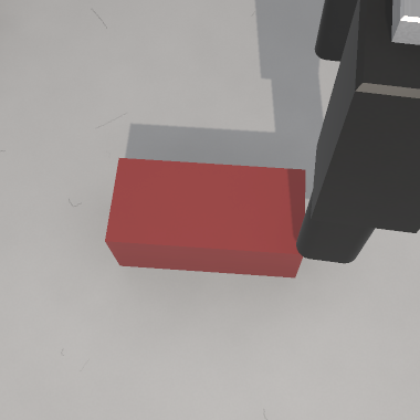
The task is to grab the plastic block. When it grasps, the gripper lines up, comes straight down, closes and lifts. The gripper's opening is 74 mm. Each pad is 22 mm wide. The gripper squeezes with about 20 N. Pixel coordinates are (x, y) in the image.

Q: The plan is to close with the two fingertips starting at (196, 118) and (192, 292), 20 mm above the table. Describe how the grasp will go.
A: It's held firmly, and lifts cleanly.
